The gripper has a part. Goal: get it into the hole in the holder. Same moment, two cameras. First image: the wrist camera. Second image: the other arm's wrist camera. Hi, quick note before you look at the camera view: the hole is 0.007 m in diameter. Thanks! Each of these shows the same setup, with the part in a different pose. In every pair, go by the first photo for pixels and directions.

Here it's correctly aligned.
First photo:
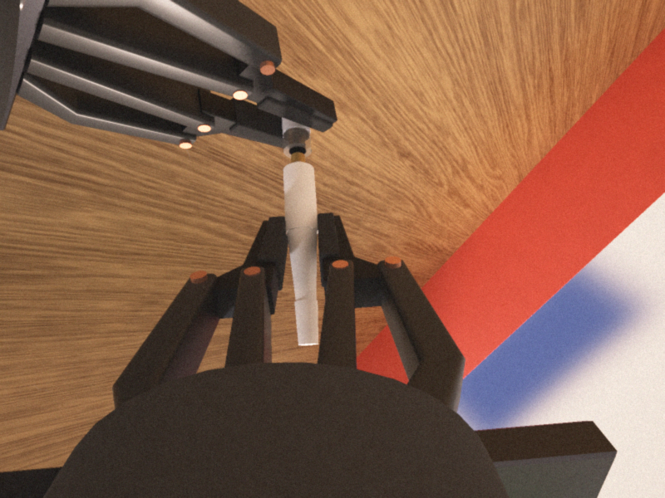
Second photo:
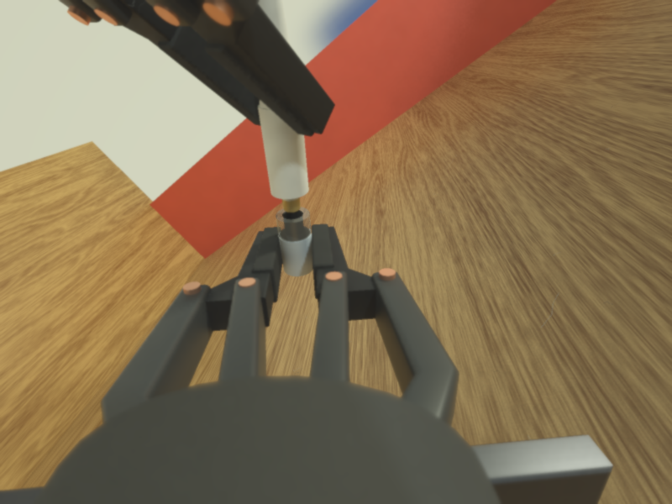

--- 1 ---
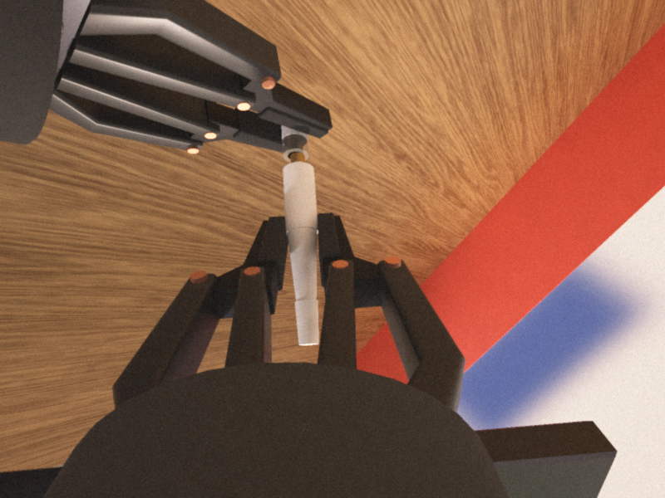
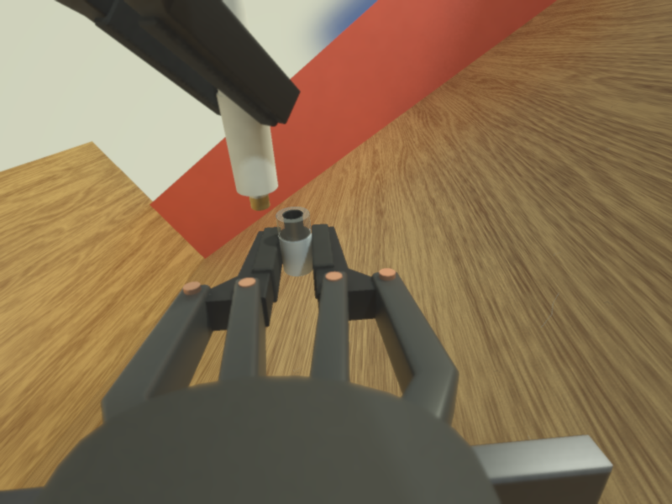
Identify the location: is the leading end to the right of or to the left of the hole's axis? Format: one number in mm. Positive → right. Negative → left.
1
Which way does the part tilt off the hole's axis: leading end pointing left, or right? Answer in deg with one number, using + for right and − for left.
0
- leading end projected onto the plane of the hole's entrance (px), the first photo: (296, 140)
